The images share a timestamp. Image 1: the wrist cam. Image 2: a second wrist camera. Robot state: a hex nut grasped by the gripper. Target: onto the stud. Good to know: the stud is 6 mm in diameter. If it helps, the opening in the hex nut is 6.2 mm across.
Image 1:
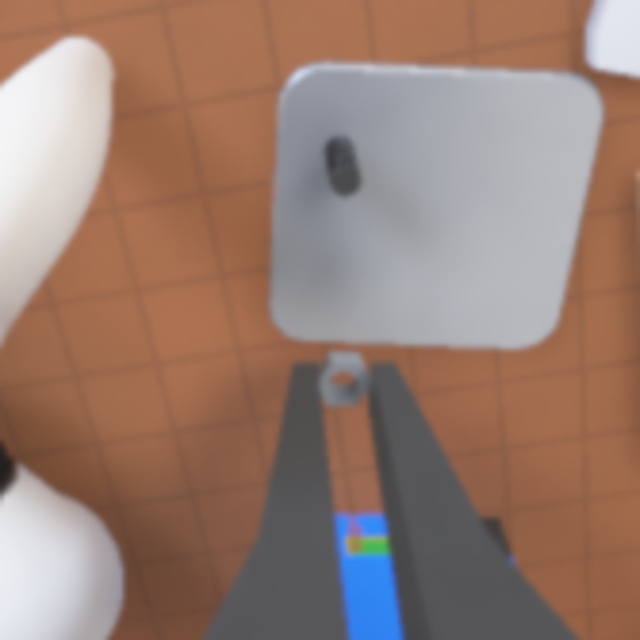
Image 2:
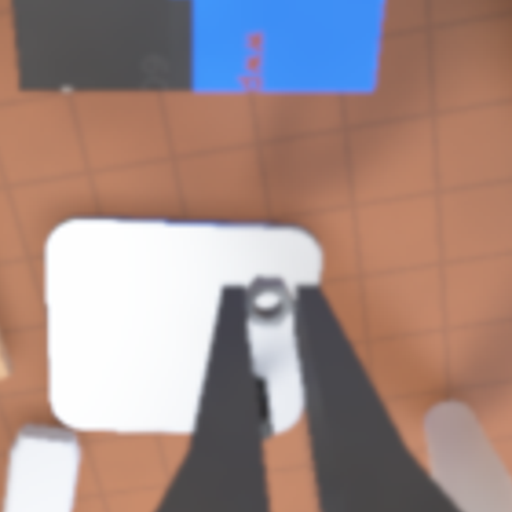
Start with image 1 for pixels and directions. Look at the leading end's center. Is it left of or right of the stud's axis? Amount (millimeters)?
Left, 6.8 mm
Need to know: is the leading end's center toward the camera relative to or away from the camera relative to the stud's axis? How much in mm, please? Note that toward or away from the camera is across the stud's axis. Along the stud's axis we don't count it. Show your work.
Image 1: leading end at (341, 371), stud at (345, 182)
Image 2: leading end at (266, 294), stud at (261, 432)
Let g be the gap along the axis, d the offset away from image 1's camera, and s the offset to the right in image 1
s ≈ -6.8 mm
In image 1 it looks 36.5 mm out along the axis: 0.36 g + 0.93 d + 0.04 s = 36.5
In image 2 it looks -28.6 mm out along the axis: 0.65 g - 0.76 d + 0.05 s = -28.6
Solving: g = 1.9 mm, d = 38.8 mm
=> Away, 38.8 mm
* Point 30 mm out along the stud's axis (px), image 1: (360, 250)
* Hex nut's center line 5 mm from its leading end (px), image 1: (343, 385)
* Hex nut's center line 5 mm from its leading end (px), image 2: (268, 307)
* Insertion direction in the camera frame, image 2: [0.00, -0.53, 0.85]
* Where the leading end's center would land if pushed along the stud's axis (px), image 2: (265, 289)
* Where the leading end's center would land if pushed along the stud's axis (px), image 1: (340, 366)
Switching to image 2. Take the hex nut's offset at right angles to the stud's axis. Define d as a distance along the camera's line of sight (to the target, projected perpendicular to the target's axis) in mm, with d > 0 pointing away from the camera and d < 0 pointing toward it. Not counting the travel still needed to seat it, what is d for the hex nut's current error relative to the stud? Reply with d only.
-39.1
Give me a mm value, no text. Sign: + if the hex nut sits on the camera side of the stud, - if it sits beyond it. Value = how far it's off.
39.1
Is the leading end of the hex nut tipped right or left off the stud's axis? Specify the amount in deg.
Can't tell exactly from this view: probably between 15° left and 15° right. I'd look again from closer, or from another side.
